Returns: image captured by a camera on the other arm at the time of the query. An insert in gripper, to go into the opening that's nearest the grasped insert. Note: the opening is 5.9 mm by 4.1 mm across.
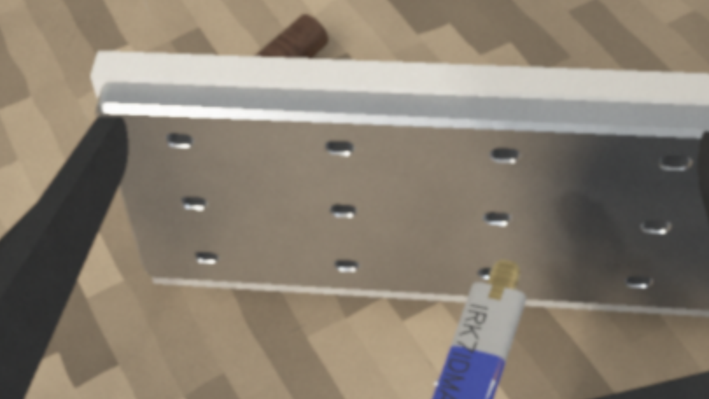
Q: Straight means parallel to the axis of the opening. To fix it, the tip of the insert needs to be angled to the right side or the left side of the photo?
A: It needs to be angled to the left side.
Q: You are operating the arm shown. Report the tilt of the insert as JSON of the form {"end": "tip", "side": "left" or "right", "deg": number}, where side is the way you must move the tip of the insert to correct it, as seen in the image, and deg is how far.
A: {"end": "tip", "side": "left", "deg": 16}
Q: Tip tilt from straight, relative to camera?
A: 5° away from the camera.
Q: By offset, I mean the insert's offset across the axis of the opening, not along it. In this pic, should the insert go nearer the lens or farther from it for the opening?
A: Farther
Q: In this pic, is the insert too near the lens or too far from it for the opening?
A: Too near
